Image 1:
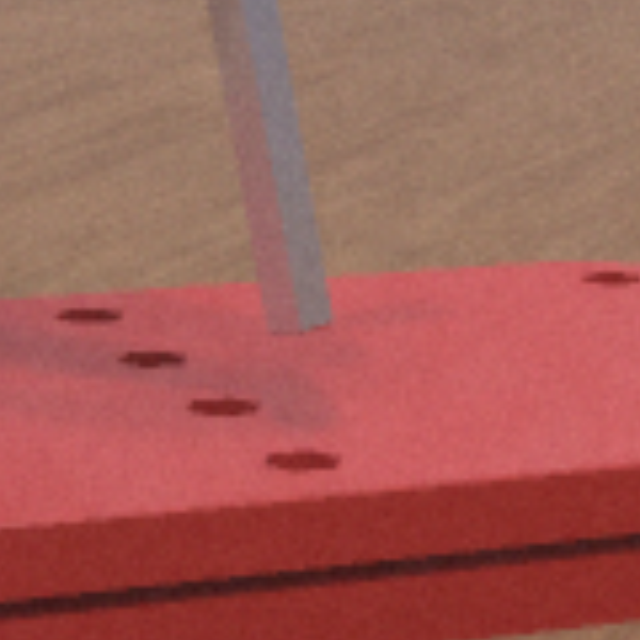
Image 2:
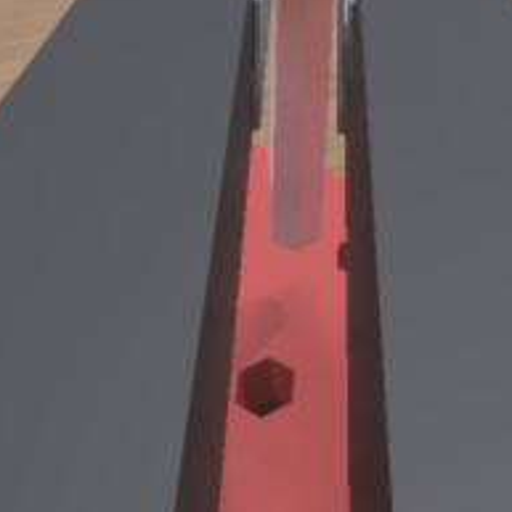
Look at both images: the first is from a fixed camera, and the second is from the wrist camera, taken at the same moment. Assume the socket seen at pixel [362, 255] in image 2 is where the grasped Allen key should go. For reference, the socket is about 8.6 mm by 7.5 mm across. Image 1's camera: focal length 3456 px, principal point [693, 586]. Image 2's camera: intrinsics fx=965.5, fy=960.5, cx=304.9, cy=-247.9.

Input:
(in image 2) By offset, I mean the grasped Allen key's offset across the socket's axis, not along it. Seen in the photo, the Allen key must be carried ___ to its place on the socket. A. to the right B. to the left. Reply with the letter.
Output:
A
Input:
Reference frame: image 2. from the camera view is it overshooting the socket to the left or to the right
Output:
to the left
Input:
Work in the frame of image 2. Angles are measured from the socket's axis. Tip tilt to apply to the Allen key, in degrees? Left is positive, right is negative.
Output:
-8°
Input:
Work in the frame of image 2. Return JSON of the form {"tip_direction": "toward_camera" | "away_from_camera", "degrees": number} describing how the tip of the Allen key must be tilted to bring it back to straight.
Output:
{"tip_direction": "toward_camera", "degrees": 7}
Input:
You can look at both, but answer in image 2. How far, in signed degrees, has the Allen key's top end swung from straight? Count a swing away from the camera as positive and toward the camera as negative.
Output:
-7°
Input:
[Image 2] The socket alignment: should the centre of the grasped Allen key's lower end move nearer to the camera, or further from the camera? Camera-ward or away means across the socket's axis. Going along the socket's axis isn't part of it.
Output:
Further
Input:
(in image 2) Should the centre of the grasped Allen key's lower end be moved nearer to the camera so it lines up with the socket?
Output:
No
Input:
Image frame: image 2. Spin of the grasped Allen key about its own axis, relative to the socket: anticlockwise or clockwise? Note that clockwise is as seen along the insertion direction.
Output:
Anticlockwise
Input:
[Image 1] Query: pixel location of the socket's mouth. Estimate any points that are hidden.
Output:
[302, 461]
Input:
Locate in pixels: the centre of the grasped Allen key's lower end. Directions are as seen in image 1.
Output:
[300, 326]
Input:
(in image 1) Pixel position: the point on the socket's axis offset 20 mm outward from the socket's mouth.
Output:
[301, 266]
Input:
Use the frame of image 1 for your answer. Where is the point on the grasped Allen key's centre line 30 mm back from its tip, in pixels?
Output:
[249, 41]
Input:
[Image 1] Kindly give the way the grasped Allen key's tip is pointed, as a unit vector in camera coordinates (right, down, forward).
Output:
[0.13, 0.93, 0.36]
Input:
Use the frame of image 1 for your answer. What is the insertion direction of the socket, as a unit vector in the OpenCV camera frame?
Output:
[-0.03, 0.96, 0.29]
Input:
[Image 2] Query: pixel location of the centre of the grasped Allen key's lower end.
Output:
[294, 230]
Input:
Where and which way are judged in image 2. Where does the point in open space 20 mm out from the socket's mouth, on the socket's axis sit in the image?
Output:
[349, 143]
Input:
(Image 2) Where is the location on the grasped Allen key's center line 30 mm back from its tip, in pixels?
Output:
[301, 58]
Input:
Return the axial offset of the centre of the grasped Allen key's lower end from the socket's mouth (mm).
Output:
11.6 mm
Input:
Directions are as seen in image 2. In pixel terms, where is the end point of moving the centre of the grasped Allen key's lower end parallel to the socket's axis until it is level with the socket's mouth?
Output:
[303, 295]
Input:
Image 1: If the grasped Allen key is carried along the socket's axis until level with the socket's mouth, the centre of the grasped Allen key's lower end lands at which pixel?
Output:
[300, 434]
